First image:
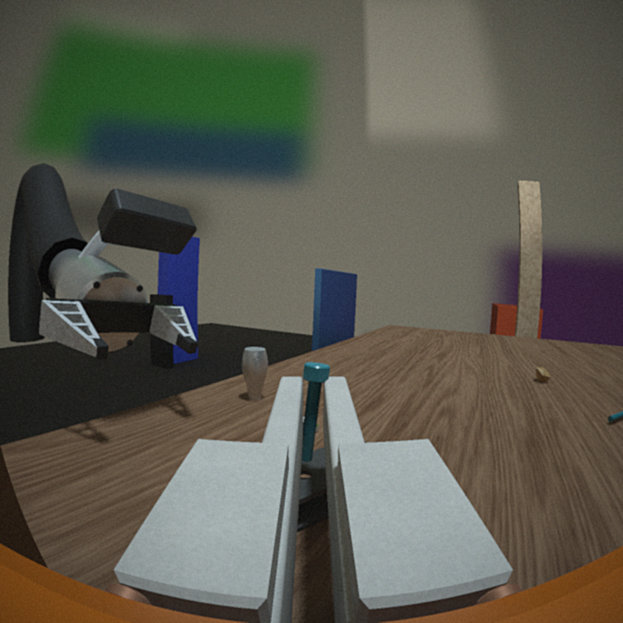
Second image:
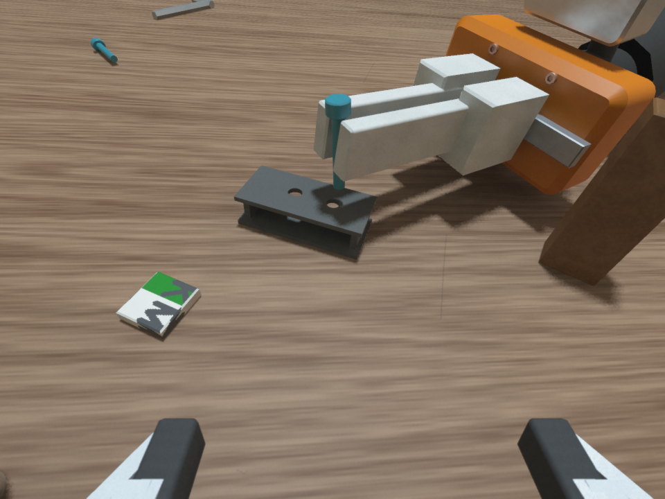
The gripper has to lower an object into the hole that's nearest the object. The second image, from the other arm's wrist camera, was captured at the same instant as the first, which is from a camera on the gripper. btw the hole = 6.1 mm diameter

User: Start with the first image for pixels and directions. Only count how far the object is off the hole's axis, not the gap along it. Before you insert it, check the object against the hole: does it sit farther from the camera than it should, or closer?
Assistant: Closer

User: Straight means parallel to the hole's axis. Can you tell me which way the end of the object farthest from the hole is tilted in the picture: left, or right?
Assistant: Right

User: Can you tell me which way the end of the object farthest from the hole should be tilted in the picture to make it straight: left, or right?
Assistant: Left

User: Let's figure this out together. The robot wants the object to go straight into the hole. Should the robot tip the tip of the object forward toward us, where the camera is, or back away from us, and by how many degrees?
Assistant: Back away from us, 4 degrees.
